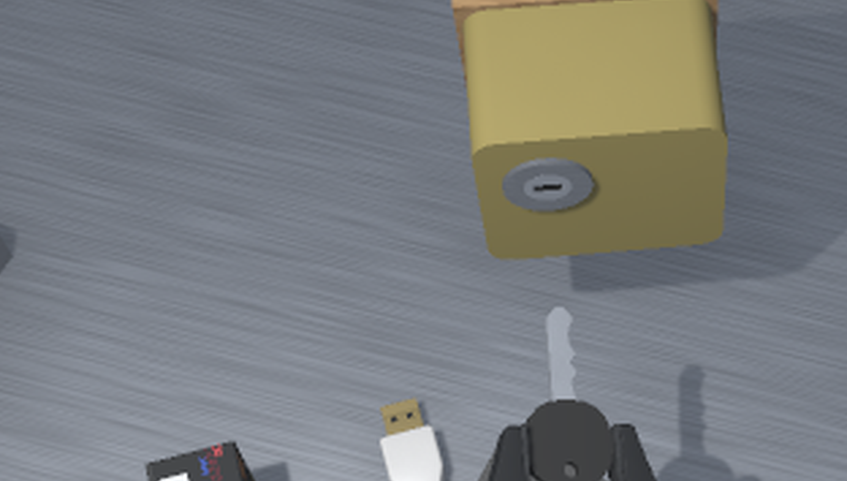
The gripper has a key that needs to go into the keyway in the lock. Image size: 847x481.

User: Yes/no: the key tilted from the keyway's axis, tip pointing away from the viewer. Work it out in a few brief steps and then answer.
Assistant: If it were straight, the key would be seen about 63° from end-on
It's seen about 73° from end-on
Its tail end leans 73 - 63 = 10° away from the viewer, so its tip points toward the viewer
Answer: no
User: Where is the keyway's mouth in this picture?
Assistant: (548, 187)
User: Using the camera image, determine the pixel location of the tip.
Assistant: (558, 308)
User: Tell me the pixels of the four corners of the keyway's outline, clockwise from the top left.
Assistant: (533, 186), (562, 183), (562, 189), (533, 191)
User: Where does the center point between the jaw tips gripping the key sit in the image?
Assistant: (566, 427)
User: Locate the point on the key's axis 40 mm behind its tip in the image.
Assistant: (568, 452)
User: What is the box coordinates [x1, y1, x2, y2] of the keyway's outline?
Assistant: [533, 183, 562, 191]
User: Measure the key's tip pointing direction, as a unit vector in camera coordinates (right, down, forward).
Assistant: [-0.09, -0.97, 0.22]
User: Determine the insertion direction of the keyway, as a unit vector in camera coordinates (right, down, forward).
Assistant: [-0.11, -0.91, 0.40]
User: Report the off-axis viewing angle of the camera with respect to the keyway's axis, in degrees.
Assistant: 59°
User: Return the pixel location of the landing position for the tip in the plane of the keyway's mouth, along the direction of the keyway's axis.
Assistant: (548, 188)
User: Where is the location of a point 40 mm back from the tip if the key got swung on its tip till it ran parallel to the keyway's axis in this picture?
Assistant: (569, 443)
